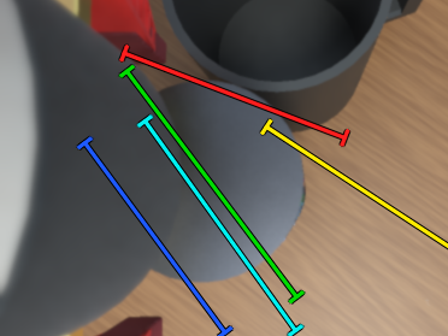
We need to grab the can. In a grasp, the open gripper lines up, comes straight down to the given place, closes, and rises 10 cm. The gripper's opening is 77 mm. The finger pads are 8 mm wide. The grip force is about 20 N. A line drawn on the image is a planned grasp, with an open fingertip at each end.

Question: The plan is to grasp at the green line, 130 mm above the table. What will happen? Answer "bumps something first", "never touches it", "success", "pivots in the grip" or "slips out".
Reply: success
